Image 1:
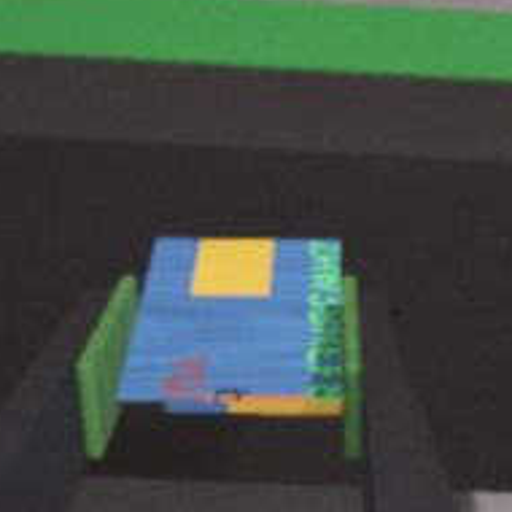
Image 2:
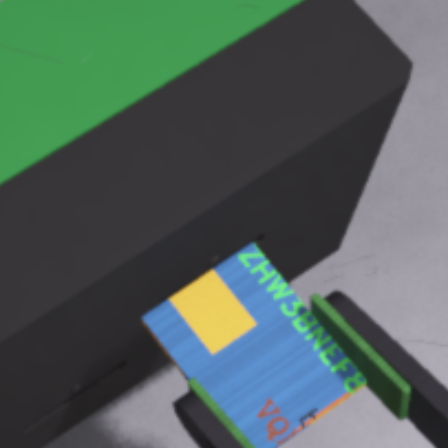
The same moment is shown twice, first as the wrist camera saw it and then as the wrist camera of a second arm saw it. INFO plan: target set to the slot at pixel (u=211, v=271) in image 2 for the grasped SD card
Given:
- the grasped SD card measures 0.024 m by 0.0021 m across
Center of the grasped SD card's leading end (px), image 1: [248, 245]
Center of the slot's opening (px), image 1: [310, 315]
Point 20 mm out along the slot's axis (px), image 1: [309, 405]
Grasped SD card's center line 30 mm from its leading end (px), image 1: [231, 394]
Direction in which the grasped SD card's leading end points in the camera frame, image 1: [0.00, -0.60, 0.80]
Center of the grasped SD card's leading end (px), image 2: [196, 281]
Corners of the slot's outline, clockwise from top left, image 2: [159, 302], [263, 234], [261, 241], [159, 308]
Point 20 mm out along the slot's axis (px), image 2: [276, 350]
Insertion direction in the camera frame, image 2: [-0.58, -0.78, 0.24]
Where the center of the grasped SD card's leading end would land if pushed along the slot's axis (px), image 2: [178, 258]
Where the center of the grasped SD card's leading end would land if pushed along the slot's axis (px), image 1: [250, 224]

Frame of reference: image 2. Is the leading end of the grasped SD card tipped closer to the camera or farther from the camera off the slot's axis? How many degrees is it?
0°

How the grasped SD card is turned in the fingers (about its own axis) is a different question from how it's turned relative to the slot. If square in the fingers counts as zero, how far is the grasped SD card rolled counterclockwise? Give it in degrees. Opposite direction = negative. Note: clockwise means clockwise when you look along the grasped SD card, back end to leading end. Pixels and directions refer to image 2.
-1

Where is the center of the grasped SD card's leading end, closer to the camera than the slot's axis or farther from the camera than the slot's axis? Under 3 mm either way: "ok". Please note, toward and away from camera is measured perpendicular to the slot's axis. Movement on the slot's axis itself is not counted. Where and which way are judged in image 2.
Closer

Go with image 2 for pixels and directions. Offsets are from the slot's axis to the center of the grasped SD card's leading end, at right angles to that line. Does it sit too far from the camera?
No.

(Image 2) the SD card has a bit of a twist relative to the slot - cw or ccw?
ccw

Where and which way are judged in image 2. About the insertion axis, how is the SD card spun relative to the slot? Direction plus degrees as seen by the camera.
CCW 3°
